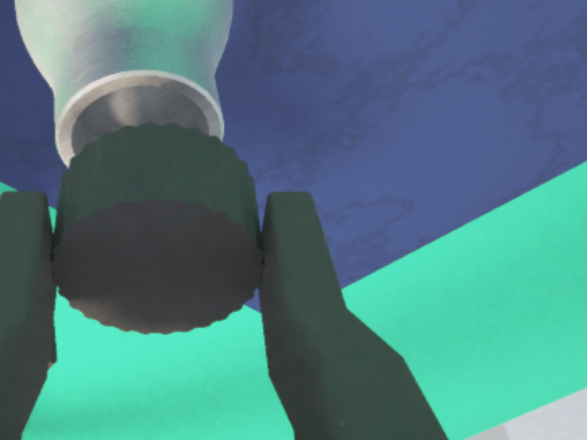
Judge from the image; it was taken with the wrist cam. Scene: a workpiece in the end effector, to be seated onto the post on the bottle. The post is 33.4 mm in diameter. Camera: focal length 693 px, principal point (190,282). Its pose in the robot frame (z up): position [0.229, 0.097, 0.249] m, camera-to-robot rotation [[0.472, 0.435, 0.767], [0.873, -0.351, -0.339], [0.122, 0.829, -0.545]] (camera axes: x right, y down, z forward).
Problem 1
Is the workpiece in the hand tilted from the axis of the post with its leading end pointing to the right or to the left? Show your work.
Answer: Leading end at (157,200)
10 mm back along its center line: (158,238)
If it were straight, that would be at (163,241)
The difference has a component of 4.6 px to the left
At about 5.4 px/mm, that's 4.6 / 5.4 = 0.9 mm
Its rear end leans asin(0.9 / 10) = 5° that way, so its leading end points to the right
So: Right

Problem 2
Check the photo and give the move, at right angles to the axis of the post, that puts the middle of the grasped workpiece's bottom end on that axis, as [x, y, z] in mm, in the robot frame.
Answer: [-4.7, 0.3, 0.0]

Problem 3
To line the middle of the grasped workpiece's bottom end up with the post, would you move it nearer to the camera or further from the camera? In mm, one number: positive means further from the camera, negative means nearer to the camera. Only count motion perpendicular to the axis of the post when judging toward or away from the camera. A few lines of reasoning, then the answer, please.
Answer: Leading end at (157,200), post at (141,140)
Gap along the axis ≈ 12.2 mm
Pushed straight on, it lands at (152,154)
Its miss has a component of 15.5 px further from the camera
Scale that way ≈ 3.56 px/mm
Offset = 15.5 / 3.56 = 4.4 mm
So: -4.4

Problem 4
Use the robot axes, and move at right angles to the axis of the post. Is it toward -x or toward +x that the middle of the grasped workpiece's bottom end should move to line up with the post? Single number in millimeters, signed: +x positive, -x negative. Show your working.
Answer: Move to the right ≈ -1.9 mm, along [0.45, 0.89, 0.00]
Move further from the camera ≈ -4.4 mm, along [0.89, -0.45, 0.00]
x: -1.9 × 0.45 + -4.4 × 0.89 = -4.8 mm
So: -4.8

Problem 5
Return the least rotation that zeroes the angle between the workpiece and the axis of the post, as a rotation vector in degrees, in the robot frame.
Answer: [-2, 7, 0]

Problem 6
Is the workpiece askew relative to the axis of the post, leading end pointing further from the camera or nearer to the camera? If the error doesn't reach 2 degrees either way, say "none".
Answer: Further

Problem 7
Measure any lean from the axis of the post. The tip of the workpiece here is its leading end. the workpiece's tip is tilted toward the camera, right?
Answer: no

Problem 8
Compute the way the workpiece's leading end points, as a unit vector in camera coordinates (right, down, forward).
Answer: [-0.03, -0.78, 0.62]

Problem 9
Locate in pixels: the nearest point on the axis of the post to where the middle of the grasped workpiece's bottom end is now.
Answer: (146,186)

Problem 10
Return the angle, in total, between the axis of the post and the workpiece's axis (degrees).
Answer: 7
